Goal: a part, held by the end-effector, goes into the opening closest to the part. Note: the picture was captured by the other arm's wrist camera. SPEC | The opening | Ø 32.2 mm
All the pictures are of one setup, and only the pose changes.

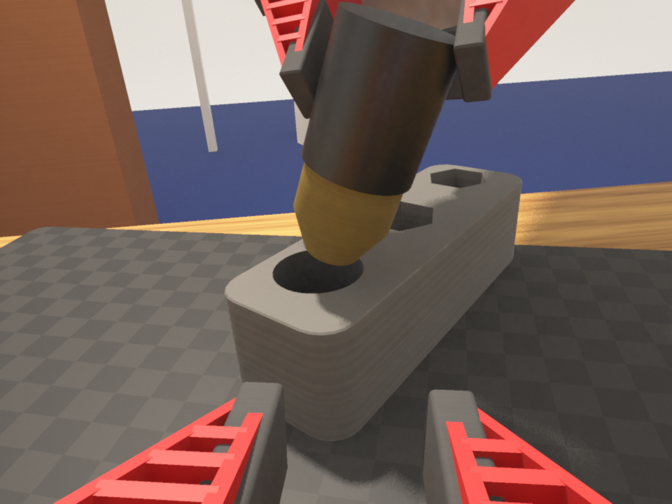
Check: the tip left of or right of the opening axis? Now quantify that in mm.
Right, 5.0 mm
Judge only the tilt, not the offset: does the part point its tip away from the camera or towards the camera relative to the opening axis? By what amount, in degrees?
Away, 7 deg
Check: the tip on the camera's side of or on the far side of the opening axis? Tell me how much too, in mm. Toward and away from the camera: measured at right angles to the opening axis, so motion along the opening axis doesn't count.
Camera's side, 5.7 mm
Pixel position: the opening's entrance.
[318, 269]

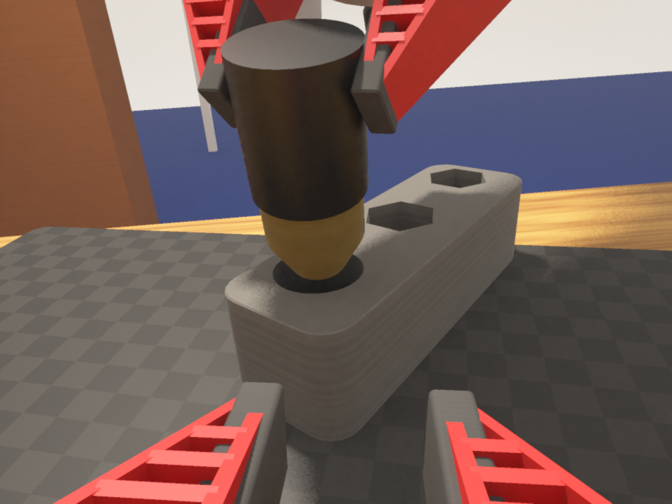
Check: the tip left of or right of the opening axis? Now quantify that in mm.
Right, 0.5 mm
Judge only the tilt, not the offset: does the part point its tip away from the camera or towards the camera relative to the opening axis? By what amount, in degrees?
Away, 14 deg
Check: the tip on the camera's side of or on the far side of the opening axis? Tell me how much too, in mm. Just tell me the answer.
Camera's side, 6.2 mm
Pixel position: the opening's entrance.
[318, 269]
